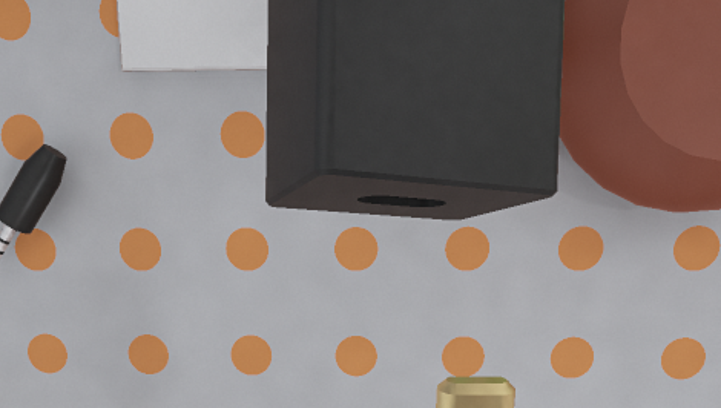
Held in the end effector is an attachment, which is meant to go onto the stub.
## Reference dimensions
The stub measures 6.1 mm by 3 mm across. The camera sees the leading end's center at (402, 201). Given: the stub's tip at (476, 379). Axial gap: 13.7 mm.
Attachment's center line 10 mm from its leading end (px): (405, 56)
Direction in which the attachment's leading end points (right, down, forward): [-0.02, 1.00, 0.07]
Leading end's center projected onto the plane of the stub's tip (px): (396, 381)

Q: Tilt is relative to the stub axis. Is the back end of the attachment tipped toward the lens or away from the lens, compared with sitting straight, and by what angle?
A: Away from the lens, 16°

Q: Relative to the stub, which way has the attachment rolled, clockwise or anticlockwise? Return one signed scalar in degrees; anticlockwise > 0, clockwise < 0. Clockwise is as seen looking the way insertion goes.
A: 20

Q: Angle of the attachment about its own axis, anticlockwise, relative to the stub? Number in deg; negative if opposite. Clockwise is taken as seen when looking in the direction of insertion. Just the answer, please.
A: 20

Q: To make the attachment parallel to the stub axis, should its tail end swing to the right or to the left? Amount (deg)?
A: 1° right

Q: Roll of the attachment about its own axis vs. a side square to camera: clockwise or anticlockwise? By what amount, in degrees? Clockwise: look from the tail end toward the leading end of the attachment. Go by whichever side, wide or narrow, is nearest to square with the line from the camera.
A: 25° anticlockwise

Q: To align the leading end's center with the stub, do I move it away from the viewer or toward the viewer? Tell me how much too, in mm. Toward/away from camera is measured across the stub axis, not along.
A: 1.4 mm away

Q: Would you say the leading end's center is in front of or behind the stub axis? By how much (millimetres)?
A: 1.4 mm in front
